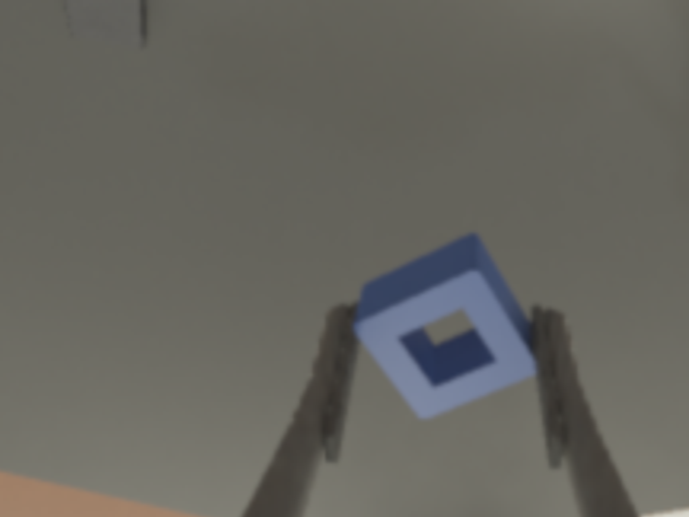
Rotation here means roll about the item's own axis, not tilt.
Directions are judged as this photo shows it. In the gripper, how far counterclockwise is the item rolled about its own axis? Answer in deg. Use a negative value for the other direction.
30

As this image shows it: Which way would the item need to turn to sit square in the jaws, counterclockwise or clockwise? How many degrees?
clockwise, 30°

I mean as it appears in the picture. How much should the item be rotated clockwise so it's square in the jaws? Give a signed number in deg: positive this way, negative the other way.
30

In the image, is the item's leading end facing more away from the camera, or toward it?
away
